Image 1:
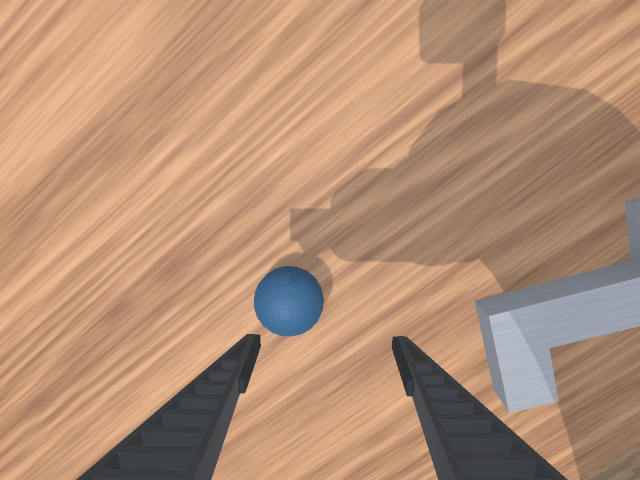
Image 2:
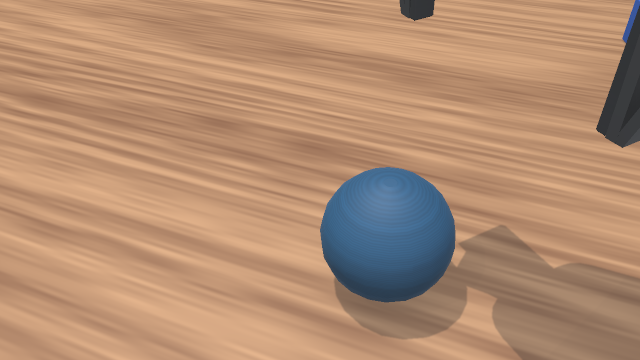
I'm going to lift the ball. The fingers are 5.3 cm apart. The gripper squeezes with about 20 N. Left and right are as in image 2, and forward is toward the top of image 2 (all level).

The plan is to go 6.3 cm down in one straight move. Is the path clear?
No
